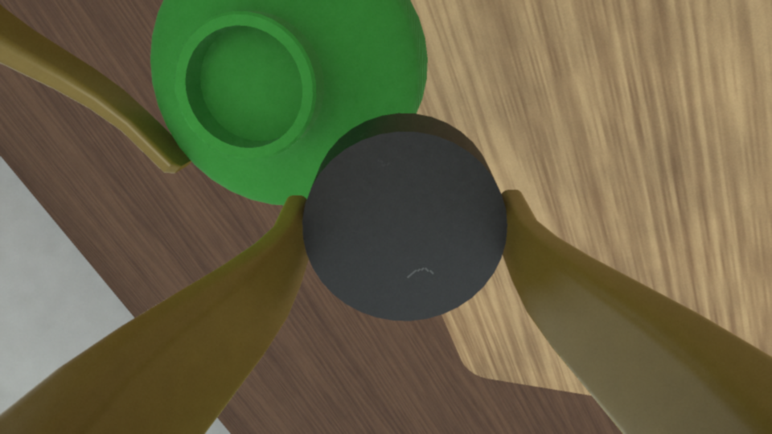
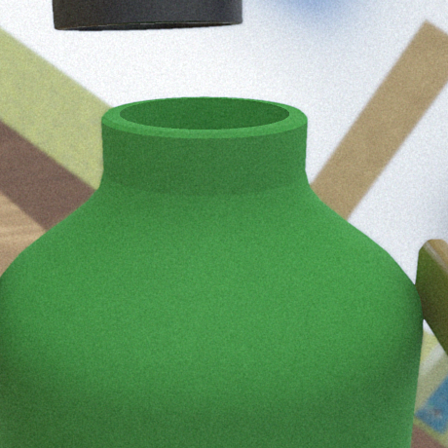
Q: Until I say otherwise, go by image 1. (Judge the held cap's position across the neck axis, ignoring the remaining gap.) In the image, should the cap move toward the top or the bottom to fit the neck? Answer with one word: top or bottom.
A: top

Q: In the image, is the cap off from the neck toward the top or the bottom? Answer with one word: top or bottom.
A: bottom

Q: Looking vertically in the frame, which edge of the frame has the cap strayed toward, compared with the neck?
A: The bottom edge

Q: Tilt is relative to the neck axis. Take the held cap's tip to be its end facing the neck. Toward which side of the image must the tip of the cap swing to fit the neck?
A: Right

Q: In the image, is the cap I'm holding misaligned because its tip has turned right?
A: No

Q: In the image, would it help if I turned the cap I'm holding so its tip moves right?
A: Yes

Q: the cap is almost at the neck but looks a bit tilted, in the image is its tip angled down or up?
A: its tip is angled up.

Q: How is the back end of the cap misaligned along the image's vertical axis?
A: Tilted down

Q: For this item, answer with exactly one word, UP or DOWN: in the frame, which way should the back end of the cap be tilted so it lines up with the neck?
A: UP

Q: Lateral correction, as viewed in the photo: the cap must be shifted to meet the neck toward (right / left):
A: Left
